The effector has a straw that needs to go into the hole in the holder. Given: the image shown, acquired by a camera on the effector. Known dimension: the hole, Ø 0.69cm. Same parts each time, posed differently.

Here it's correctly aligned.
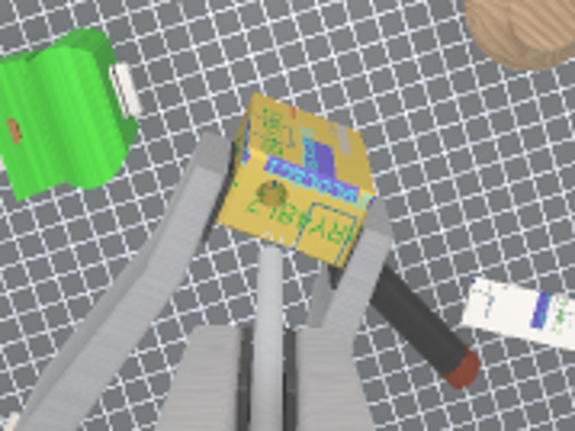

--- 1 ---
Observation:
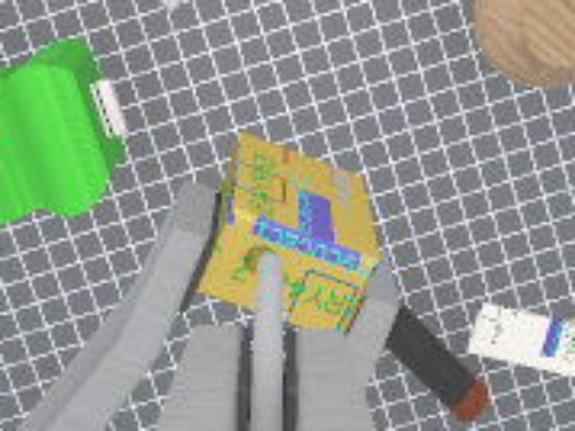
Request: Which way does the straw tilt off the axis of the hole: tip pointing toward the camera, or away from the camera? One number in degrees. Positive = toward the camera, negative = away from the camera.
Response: -4
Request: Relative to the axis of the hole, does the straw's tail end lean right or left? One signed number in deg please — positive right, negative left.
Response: 0
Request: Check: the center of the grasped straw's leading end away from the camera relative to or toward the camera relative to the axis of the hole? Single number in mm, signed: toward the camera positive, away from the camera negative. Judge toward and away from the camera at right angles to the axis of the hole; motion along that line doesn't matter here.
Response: 0
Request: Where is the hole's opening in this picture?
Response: (261, 260)
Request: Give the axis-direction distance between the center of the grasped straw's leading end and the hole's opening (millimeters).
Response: 1 mm
